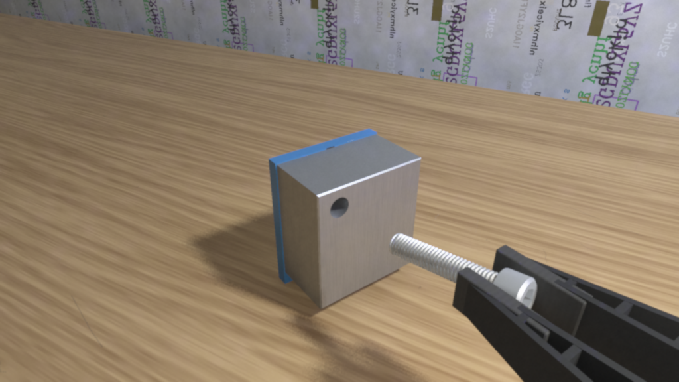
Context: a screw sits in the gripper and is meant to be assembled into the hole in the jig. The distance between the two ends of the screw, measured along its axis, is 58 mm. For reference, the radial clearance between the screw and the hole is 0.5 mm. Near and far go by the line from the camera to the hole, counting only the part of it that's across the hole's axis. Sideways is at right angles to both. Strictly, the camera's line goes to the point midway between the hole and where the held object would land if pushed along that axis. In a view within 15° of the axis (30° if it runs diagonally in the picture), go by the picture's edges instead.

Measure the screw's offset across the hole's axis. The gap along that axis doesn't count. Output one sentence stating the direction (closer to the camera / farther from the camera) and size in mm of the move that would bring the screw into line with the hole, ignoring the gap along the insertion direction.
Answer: Move it 3.3 mm closer to the camera.

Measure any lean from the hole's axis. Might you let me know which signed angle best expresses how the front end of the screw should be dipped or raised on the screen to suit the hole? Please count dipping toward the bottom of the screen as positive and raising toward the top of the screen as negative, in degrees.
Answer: -11°

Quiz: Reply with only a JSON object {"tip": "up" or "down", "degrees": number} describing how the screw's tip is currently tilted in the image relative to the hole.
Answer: {"tip": "down", "degrees": 11}
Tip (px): (396, 243)
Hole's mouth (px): (339, 207)
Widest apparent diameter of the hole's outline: 23 px
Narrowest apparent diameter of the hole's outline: 16 px
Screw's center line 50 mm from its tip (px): (505, 290)
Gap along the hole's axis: 35.6 mm
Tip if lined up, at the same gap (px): (389, 245)
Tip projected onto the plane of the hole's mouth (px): (346, 206)
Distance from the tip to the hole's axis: 3.9 mm
